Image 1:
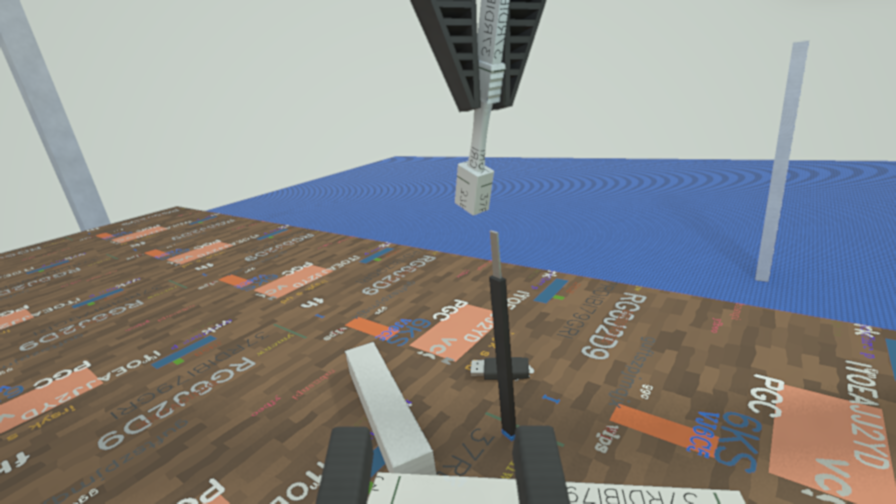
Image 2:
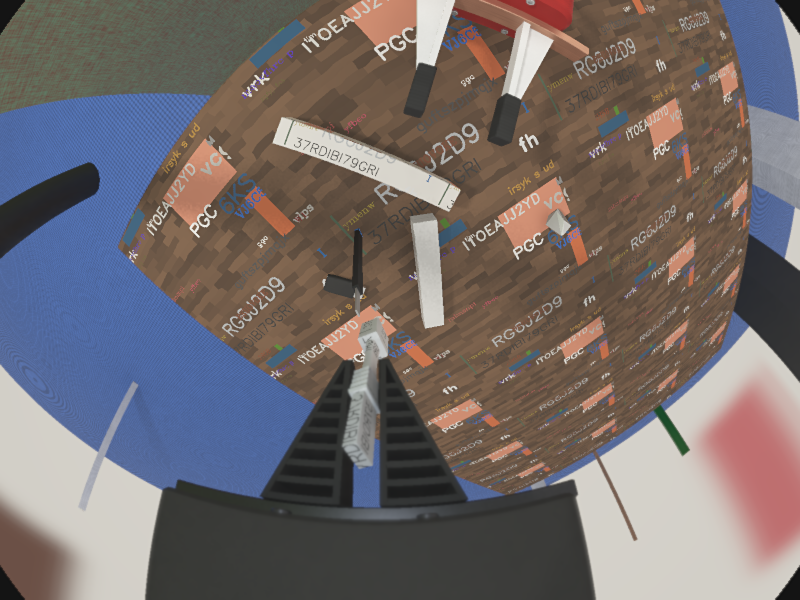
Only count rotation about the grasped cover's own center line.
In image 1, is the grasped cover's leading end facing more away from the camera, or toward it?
Away

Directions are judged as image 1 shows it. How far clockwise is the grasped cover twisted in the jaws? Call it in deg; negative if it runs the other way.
-20.0

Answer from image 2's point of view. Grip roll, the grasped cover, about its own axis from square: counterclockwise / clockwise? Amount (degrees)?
Counterclockwise, 20.0°

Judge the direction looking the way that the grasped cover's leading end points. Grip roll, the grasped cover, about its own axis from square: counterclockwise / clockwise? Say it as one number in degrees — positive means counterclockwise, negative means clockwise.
20.0
